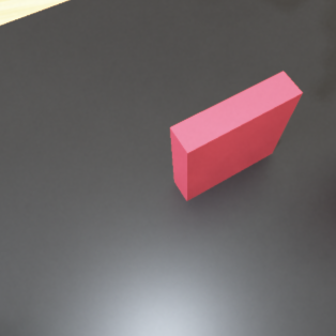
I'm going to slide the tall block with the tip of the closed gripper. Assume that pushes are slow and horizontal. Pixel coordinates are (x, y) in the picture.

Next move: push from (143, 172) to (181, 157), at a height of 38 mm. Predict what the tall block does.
It slides along with almost no turn.

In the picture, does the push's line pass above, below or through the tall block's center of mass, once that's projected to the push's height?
Through it

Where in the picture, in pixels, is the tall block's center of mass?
(230, 142)
